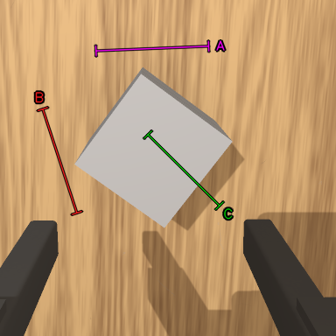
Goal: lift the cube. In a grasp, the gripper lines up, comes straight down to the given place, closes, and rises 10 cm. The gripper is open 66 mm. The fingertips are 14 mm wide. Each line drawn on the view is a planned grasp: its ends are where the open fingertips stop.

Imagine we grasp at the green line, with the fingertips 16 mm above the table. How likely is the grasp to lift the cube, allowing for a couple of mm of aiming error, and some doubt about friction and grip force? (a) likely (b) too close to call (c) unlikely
c
